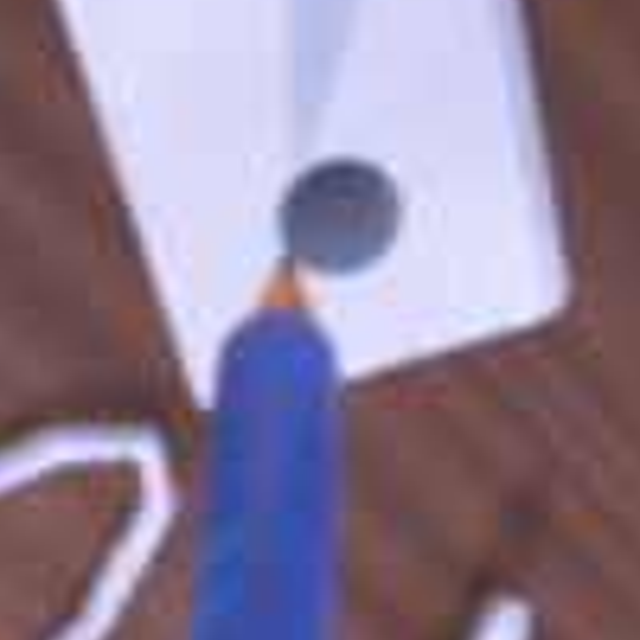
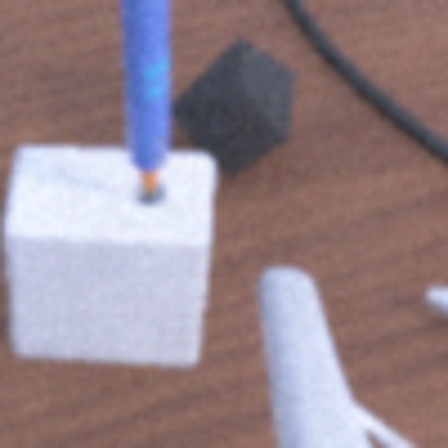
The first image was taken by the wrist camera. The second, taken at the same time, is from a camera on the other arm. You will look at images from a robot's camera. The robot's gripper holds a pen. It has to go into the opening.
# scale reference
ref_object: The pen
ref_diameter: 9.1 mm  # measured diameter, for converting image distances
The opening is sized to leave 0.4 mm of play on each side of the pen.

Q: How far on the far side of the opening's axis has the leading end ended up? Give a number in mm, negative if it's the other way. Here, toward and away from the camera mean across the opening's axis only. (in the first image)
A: 0.4
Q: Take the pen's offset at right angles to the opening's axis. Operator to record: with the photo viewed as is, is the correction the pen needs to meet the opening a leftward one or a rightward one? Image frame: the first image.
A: Rightward
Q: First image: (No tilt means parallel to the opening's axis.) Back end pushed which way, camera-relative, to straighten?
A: Away from the camera.
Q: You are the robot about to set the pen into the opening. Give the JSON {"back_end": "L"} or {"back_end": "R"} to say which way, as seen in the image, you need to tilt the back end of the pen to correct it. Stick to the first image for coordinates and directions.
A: {"back_end": "R"}
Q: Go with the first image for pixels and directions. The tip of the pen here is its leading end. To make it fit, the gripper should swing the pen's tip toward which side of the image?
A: Left
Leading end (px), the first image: (286,260)
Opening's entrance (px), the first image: (339,218)
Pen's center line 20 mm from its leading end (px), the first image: (275,409)
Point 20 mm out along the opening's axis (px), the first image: (374,366)
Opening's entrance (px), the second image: (149,192)
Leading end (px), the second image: (149,196)
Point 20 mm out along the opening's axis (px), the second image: (152,129)
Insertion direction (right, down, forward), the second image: [0.03, 0.65, 0.76]
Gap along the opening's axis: 3.1 mm
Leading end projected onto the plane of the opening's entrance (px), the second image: (149,205)
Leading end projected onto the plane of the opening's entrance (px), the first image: (281,238)
